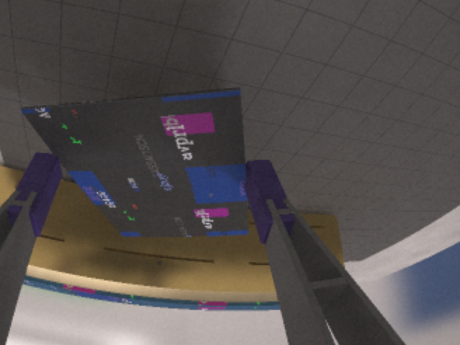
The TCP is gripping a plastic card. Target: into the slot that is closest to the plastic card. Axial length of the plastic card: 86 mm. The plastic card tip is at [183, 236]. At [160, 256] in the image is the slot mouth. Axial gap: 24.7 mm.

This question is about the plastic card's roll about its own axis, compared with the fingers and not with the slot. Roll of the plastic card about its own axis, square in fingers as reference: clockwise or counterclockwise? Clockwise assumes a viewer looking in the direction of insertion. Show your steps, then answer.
Across its tip, its midline runs from [126, 235] to [244, 233]
Square in the fingers, that would run from [125, 239] to [244, 229]
So it's rolled about 4° clockwise
Answer: Clockwise
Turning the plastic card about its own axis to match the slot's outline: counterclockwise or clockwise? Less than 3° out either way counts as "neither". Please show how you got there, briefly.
Across its tip, its midline runs from [126, 235] to [244, 233]
Matched to the slot, that would run from [126, 236] to [244, 232]
So it's rolled about 1° clockwise
Answer: neither
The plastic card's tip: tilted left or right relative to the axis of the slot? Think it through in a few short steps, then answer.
Tip at [183, 236]
50 mm back along its center line: [155, 179]
If it were straight, that would be at [226, 185]
The difference has a component of 67.1 px left
At about 3.2 px/mm, that's 67.1 / 3.2 = 21.0 mm
Its rear end leans asin(21.0 / 50) = 25° that way, so its tip points right
Answer: Right
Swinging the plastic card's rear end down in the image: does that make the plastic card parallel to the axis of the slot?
Yes
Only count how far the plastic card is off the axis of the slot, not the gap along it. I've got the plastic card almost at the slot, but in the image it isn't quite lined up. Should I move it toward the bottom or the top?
bottom
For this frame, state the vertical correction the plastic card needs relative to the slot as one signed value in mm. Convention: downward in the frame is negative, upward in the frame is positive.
-3.2 mm
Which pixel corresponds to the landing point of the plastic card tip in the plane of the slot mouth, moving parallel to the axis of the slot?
[170, 250]
